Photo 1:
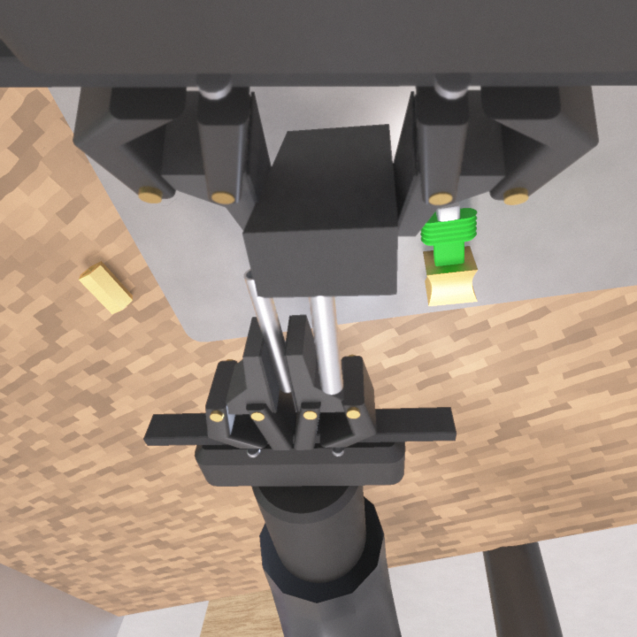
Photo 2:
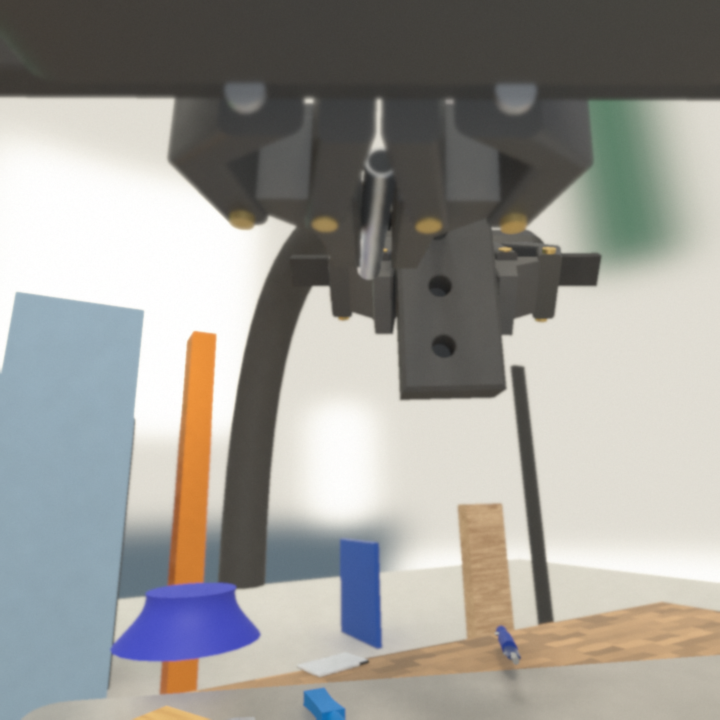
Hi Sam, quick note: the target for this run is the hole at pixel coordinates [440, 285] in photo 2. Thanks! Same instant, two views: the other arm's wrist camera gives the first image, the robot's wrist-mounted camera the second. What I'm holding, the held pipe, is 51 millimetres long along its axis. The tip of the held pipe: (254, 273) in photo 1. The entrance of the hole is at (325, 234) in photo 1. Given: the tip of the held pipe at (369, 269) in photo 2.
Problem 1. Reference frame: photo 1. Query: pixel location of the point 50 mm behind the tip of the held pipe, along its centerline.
(287, 384)

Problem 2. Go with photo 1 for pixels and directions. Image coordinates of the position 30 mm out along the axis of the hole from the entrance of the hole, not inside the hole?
(333, 318)

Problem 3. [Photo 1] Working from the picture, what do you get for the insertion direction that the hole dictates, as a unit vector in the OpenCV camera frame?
[-0.10, -0.76, -0.64]

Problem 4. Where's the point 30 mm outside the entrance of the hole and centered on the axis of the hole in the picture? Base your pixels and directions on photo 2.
(456, 240)

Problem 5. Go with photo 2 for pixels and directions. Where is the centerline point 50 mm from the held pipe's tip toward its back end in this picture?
(381, 164)

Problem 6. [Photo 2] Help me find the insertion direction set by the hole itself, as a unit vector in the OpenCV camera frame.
[0.02, 0.24, 0.97]

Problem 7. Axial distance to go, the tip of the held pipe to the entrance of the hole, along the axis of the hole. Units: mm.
11.5 mm

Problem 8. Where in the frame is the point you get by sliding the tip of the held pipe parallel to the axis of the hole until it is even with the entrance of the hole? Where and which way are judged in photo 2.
(369, 284)

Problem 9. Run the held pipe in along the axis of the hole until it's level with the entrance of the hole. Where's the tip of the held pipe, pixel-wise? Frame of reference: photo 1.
(246, 239)

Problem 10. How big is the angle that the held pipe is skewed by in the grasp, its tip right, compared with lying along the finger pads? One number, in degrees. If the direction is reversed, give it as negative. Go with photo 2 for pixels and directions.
-3

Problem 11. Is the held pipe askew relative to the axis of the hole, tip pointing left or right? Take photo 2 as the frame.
left

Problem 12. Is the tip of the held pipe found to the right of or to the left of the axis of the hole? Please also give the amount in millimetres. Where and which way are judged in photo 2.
left, 21.7 mm

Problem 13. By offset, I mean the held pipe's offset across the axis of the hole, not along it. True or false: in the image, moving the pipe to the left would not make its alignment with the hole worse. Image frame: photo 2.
False

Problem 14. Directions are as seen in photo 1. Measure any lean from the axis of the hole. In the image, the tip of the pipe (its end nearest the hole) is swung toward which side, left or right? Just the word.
left

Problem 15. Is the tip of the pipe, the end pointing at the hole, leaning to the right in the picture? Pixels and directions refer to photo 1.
No
